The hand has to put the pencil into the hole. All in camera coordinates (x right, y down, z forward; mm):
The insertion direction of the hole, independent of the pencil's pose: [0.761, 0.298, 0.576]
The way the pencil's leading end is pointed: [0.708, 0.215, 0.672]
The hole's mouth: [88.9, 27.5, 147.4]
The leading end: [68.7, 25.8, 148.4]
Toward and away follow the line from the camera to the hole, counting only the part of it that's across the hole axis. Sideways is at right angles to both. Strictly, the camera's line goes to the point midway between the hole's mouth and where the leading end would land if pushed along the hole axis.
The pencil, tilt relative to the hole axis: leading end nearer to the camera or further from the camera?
Further

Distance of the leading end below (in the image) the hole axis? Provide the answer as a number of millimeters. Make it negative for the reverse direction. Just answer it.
+6

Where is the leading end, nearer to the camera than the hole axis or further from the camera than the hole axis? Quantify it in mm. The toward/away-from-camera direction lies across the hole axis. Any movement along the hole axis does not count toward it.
12 mm further

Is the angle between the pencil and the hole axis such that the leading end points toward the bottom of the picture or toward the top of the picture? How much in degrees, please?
3° up
